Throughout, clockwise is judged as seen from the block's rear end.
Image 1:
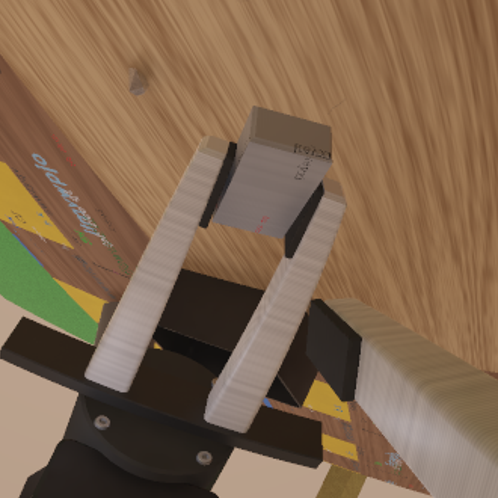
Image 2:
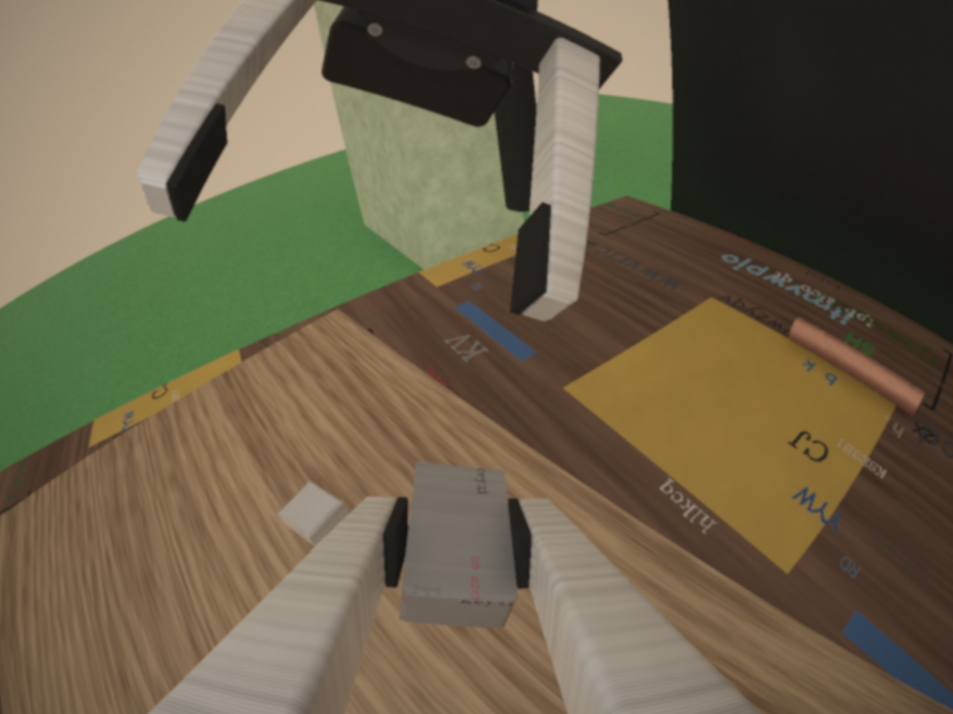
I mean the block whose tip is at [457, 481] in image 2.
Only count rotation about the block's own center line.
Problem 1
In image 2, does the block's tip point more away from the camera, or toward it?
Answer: Away
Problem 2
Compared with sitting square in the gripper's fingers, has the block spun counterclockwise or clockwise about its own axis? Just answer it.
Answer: Clockwise
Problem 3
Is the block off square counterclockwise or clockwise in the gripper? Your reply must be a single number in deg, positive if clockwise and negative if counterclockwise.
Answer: +7
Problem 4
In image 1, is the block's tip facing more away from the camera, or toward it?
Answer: Toward
